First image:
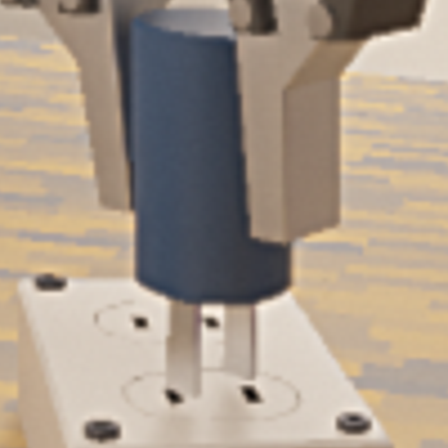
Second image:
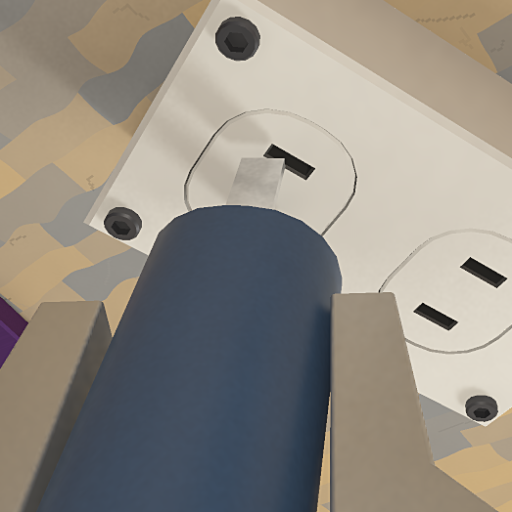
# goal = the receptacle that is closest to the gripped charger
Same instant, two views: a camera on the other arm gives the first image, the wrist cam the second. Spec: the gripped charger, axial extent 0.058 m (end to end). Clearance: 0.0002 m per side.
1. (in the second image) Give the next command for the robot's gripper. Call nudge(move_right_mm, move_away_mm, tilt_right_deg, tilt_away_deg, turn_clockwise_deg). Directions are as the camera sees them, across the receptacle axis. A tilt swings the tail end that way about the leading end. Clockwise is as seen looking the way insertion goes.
nudge(-0.1, 0.2, -1, 1, 35)
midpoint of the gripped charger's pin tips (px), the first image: x=211, y=385
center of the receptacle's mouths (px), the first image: x=212, y=394
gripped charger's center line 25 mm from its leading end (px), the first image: x=214, y=236
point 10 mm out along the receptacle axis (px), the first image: x=214, y=337
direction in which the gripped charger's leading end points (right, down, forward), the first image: [-0.08, 0.91, 0.42]
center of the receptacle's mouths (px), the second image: x=268, y=189
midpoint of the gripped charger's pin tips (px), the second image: x=267, y=195
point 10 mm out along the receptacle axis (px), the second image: x=256, y=231
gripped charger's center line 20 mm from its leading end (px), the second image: x=242, y=288
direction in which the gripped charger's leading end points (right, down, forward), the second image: [0.08, -0.56, 0.83]
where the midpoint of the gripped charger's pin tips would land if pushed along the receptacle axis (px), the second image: x=269, y=189
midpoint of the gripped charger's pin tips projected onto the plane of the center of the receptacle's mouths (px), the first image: x=211, y=394
